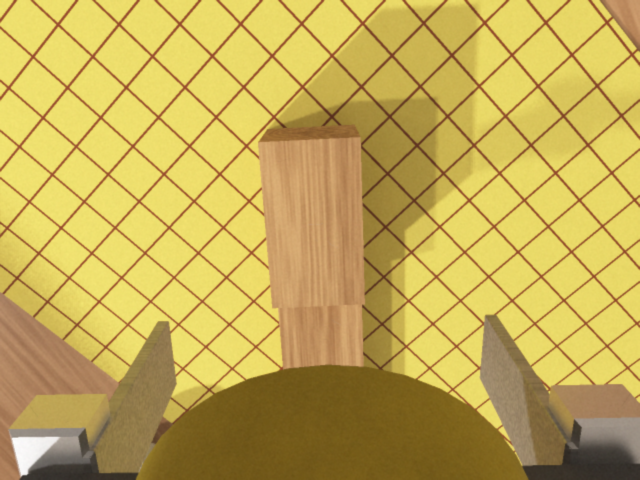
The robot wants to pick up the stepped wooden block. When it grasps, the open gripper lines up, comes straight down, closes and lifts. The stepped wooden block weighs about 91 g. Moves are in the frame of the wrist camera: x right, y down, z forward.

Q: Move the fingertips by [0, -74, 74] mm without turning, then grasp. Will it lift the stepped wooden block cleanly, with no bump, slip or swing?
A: Yes

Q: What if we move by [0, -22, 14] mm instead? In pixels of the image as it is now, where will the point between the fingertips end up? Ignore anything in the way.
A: [326, 260]

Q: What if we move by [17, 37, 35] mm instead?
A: [377, 440]
